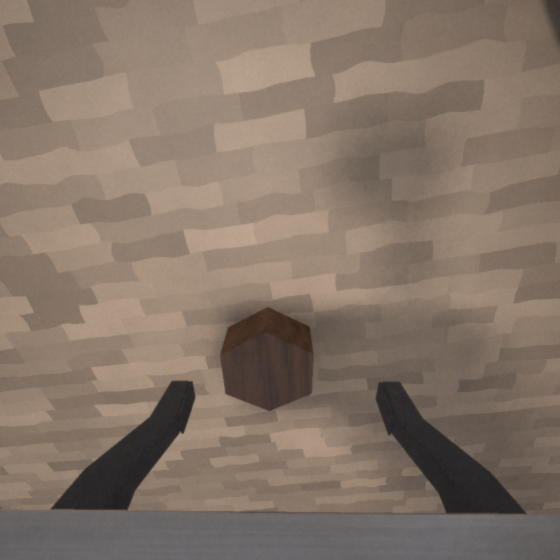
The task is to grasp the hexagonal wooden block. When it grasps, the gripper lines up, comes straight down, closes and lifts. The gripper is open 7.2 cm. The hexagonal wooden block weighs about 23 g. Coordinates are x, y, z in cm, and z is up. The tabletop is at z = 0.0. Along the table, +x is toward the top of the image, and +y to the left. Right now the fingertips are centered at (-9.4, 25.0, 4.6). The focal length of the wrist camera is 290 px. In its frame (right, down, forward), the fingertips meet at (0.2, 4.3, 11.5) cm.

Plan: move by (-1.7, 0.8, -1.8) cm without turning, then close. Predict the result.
The fingers miss it, and close on air.

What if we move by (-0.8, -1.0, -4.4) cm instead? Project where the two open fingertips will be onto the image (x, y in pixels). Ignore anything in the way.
(237, 337) and (370, 338)

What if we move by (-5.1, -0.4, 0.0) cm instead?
(216, 467) and (369, 469)

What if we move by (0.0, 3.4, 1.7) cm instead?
(80, 427) and (290, 428)

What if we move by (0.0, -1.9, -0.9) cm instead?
(245, 372) and (416, 373)
